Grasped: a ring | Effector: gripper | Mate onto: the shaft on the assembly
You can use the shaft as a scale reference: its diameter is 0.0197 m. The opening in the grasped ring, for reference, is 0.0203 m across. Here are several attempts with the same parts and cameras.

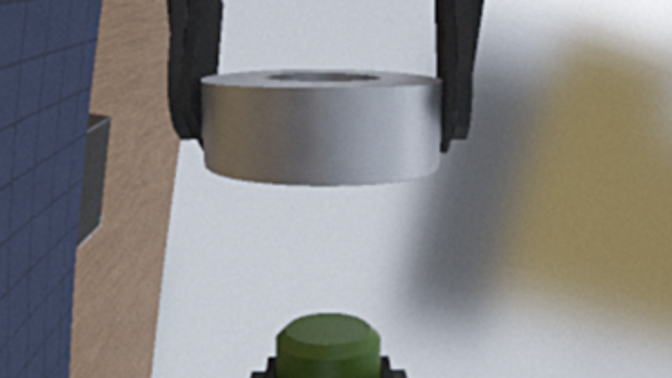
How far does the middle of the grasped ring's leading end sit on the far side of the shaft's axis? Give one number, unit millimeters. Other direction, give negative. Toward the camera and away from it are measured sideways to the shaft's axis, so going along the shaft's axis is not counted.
4.2

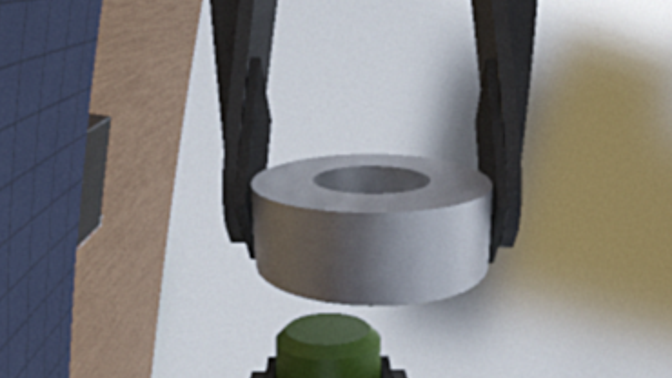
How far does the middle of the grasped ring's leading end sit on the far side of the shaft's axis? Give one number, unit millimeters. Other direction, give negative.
0.4

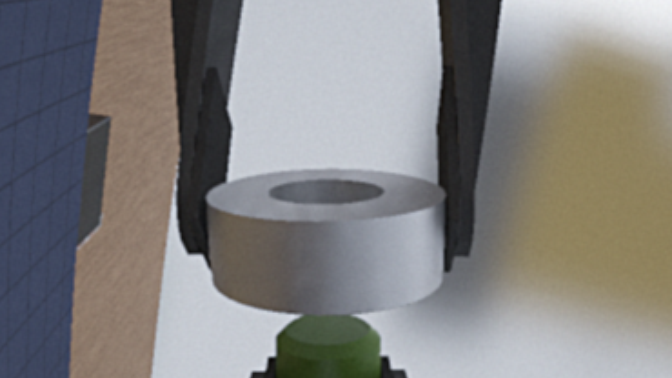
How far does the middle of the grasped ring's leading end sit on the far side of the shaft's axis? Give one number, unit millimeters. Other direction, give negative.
0.0

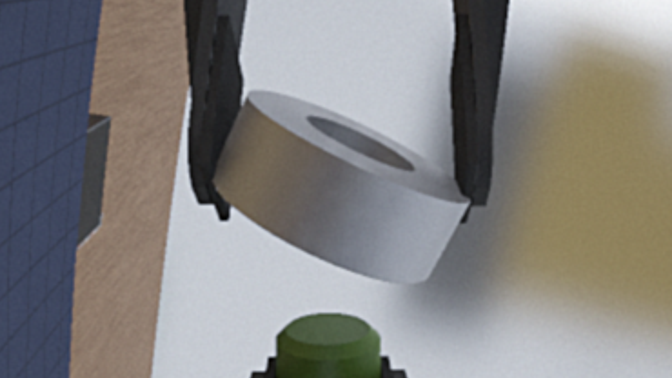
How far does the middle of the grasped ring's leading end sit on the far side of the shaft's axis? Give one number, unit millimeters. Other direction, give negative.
-1.6

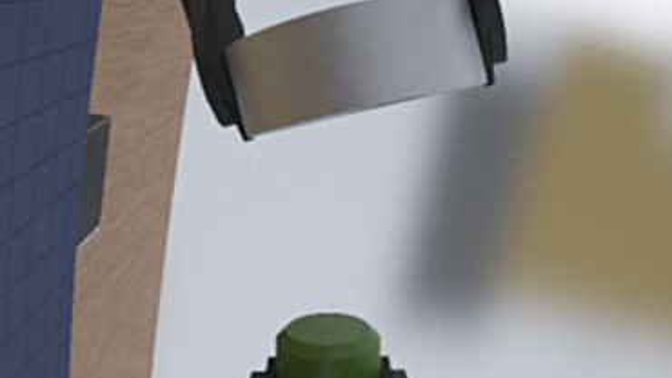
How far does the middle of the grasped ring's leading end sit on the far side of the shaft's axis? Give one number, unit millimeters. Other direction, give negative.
0.0

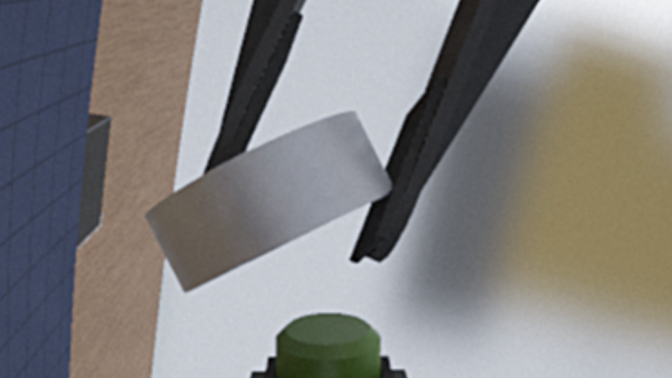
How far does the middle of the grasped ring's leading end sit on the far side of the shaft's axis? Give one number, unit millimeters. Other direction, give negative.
0.1

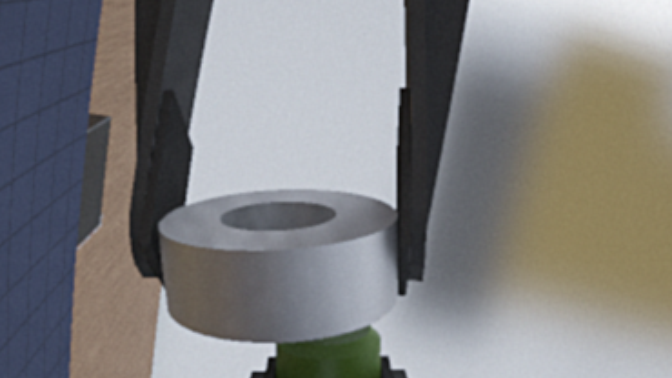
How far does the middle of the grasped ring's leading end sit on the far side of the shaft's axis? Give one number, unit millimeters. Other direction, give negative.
-1.2

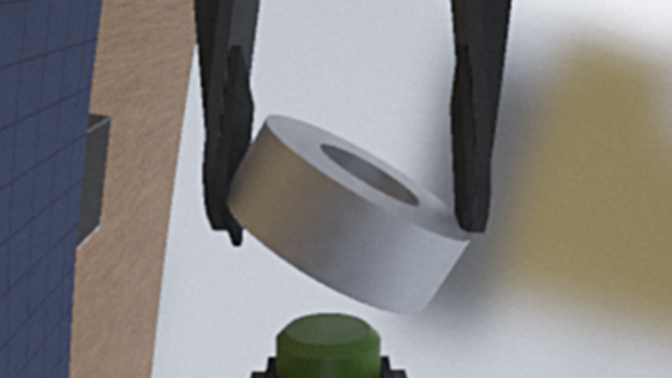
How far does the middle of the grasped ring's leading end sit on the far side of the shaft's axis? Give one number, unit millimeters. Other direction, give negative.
1.8
